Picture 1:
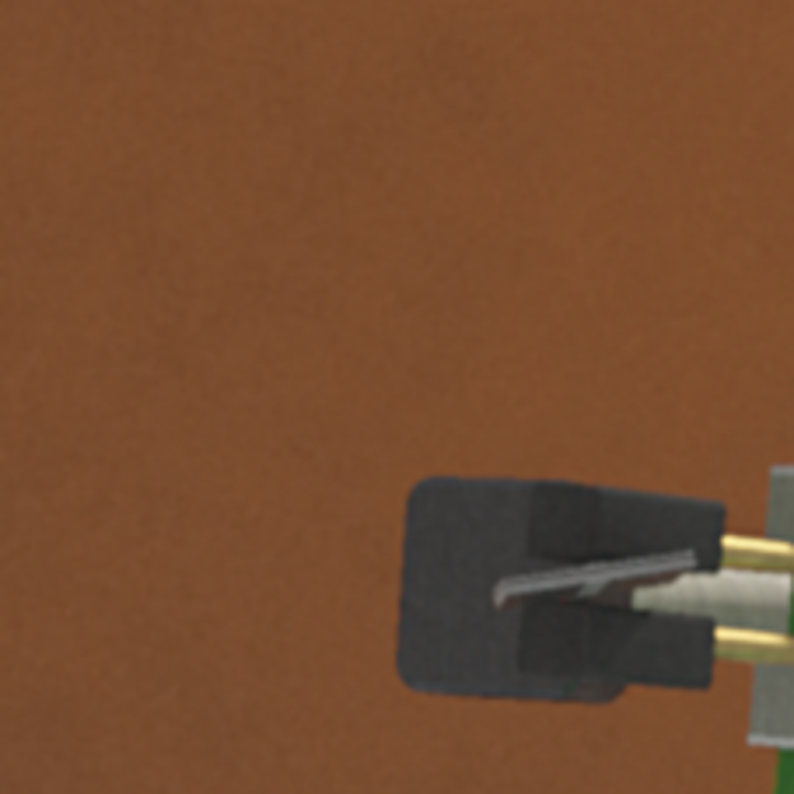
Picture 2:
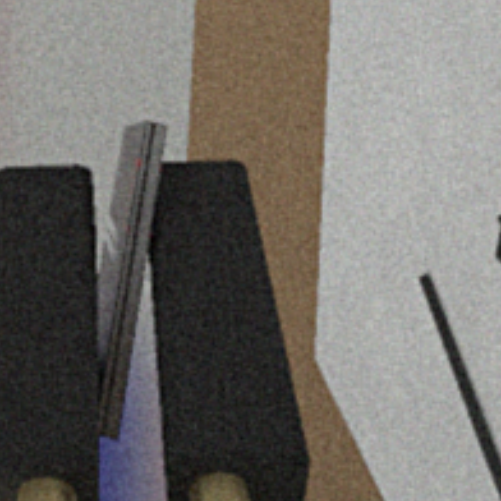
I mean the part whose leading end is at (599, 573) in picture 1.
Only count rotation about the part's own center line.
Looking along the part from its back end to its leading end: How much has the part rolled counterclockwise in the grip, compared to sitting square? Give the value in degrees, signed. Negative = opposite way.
-13.6
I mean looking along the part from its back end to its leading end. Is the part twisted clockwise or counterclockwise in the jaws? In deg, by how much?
Clockwise, 13.6°
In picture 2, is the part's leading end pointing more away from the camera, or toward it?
Away
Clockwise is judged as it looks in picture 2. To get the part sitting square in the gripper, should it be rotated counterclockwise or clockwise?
Counterclockwise
